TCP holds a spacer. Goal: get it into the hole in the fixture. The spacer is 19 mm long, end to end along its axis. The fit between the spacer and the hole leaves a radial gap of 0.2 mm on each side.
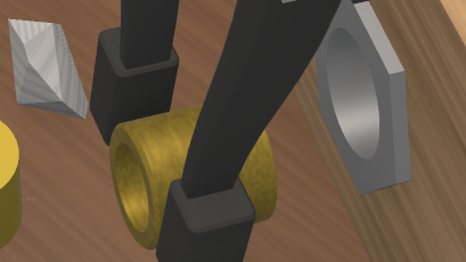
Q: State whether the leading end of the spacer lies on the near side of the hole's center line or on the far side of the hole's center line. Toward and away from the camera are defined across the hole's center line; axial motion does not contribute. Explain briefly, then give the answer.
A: Leading end at (249, 158), hole at (352, 93)
Gap along the axis ≈ 15.3 mm
Pushed straight in, it lands at (344, 135)
Its miss has a component of 17.5 px to the far side
Scale that way ≈ 2.18 px/mm
Offset = 17.5 / 2.18 = 8.0 mm
So: far side
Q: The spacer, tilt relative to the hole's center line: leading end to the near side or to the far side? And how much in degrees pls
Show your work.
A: If it were straight, the spacer would be seen about 75° from end-on
It's seen about 69° from end-on
Its back end leans 75 - 69 = 6° to the near side, so its leading end points to the far side
So: far side, 6 degrees
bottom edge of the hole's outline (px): (367, 158)
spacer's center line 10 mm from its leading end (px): (188, 173)
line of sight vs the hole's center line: 71 degrees
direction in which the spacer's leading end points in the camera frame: [0.94, -0.23, 0.24]
